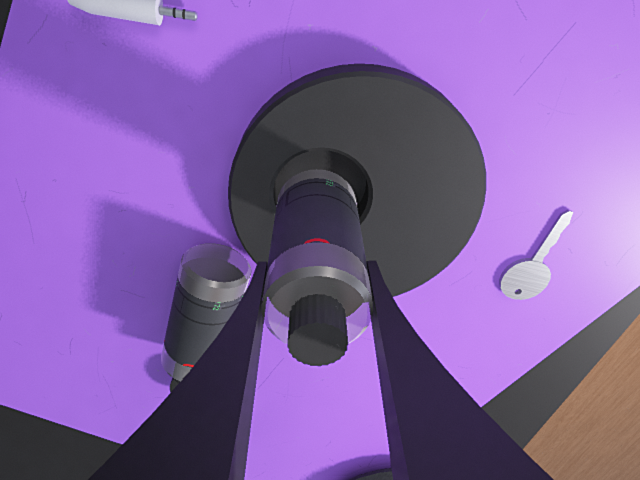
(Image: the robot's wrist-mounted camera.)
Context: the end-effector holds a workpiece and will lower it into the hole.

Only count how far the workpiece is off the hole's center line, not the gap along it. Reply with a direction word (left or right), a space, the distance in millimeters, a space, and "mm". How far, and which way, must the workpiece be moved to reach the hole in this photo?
right 2.0 mm
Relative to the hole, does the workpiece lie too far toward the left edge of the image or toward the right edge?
It lies too far toward the left edge.
